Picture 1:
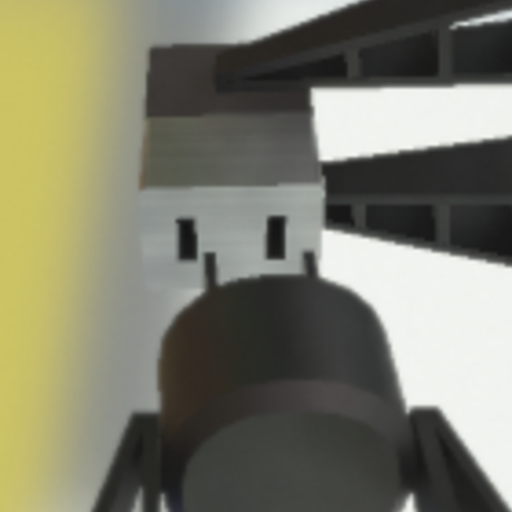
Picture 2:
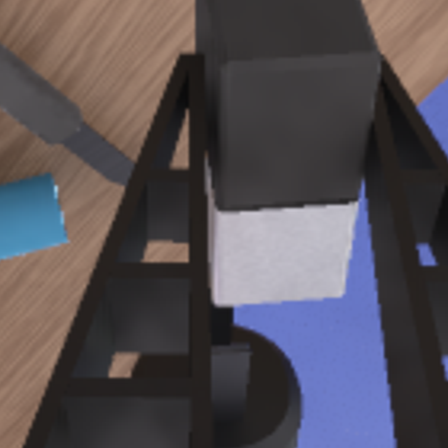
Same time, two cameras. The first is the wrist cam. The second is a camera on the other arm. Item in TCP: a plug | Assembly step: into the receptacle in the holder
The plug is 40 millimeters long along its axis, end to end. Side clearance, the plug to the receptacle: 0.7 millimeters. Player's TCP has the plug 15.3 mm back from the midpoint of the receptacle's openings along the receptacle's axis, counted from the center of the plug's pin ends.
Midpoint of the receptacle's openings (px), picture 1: (231, 239)
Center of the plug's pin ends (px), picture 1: (257, 269)
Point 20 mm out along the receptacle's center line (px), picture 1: (233, 329)
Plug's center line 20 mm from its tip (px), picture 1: (272, 368)
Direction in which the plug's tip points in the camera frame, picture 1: [-0.02, -0.64, 0.77]
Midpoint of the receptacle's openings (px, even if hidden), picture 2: (264, 225)
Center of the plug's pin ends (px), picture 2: (221, 312)
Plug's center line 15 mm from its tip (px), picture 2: (216, 372)
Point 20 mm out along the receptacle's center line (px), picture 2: (258, 309)
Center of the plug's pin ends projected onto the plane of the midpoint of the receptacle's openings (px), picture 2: (224, 247)
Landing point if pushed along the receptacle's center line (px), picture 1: (254, 202)
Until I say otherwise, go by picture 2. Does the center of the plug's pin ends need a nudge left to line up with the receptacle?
No
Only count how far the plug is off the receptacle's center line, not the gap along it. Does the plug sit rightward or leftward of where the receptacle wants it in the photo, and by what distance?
Leftward, 5.5 mm
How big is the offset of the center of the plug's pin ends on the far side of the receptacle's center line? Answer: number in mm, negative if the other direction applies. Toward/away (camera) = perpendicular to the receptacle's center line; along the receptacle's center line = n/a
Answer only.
-4.3
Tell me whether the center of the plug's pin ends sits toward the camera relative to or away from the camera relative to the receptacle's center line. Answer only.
Toward
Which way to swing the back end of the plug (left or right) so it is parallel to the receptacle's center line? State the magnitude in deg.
Right, 1 deg
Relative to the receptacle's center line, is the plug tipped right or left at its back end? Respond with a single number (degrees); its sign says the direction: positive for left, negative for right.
+1
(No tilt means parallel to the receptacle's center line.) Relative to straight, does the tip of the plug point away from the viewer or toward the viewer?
away
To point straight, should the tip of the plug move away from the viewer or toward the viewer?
toward
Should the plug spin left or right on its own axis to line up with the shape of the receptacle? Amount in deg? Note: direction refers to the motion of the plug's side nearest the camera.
Left, 1 deg
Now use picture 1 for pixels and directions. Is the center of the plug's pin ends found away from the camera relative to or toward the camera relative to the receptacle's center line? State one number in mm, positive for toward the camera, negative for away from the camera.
+6.1
